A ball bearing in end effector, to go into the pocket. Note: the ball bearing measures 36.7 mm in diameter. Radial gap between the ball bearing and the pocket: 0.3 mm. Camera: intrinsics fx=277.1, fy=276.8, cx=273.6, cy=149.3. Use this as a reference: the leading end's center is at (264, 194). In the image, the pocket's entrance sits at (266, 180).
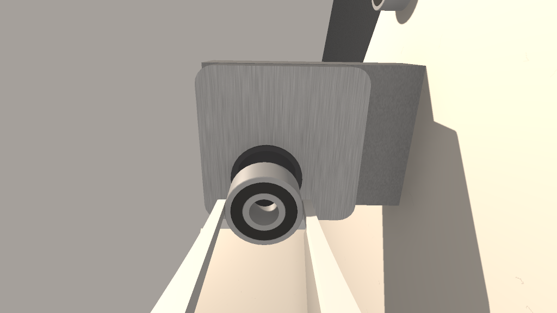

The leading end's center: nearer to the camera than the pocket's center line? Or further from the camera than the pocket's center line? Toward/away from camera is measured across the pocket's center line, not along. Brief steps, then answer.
Leading end at (264, 194), pocket at (266, 180)
Gap along the axis ≈ 22.0 mm
Pushed straight in, it lands at (265, 176)
Its miss has a component of 3.4 px nearer to the camera
Scale that way ≈ 1.51 px/mm
Offset = 3.4 / 1.51 = 2.3 mm
=> Nearer
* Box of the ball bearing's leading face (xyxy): [229, 162, 299, 224]
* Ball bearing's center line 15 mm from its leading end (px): (264, 210)
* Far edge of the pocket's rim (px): (264, 206)
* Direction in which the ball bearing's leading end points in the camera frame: [-0.01, -0.33, 0.94]
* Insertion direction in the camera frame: [0.00, -0.34, 0.94]
